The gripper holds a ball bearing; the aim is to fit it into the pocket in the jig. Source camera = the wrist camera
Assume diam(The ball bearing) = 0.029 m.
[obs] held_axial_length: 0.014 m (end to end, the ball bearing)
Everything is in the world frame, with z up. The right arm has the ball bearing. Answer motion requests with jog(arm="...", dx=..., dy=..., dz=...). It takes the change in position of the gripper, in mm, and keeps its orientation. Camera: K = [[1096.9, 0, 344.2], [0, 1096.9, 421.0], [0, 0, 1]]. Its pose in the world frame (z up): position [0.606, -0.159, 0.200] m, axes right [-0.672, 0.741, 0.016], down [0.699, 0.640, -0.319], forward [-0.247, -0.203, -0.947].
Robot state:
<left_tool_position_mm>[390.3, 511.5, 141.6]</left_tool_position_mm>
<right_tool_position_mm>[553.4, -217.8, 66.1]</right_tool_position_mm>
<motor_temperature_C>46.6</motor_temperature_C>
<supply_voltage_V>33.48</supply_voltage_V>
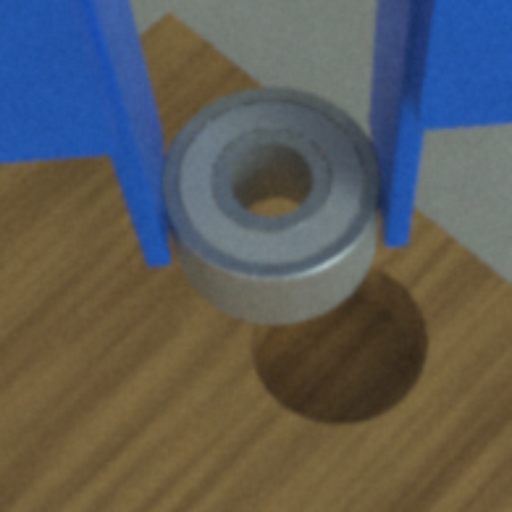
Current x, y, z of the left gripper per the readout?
[390.3, 511.5, 141.6]

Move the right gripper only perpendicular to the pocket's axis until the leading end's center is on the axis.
jog(arm="right", dx=-3.1, dy=9.9, dz=0.0)

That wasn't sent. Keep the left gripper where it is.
jog(arm="left", dx=0.0, dy=0.0, dz=0.0)
